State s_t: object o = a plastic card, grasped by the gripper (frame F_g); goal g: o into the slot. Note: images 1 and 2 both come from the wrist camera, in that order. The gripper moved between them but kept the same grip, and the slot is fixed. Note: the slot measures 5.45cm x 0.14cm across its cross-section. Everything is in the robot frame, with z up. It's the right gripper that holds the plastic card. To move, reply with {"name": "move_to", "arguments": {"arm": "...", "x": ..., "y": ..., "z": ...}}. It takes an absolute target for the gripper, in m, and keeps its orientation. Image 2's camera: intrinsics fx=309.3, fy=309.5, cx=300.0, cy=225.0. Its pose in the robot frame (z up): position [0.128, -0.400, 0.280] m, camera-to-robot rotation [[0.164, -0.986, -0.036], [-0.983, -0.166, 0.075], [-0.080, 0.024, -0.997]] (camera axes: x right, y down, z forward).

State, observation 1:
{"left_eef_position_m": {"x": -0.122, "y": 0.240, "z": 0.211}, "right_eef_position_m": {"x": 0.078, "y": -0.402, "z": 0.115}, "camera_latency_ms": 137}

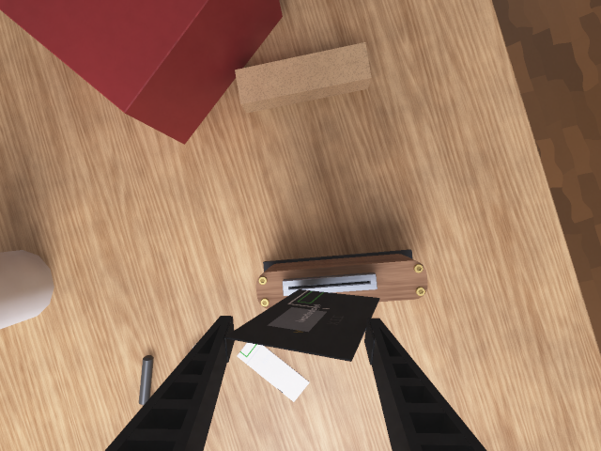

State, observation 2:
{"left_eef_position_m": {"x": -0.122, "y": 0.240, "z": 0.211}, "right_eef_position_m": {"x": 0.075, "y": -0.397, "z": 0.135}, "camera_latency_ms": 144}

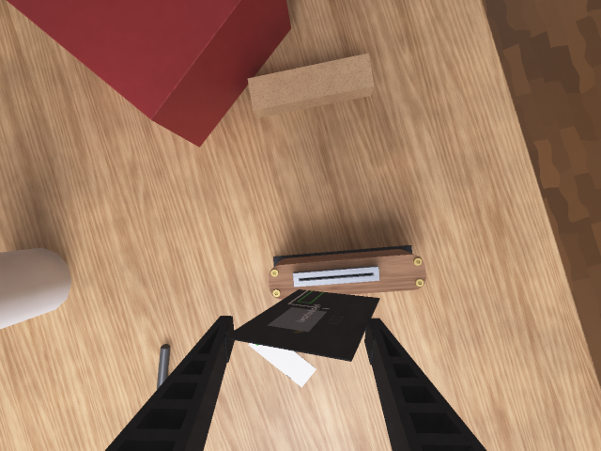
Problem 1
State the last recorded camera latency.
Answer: 144 ms

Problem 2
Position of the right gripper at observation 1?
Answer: {"x": 0.078, "y": -0.402, "z": 0.115}
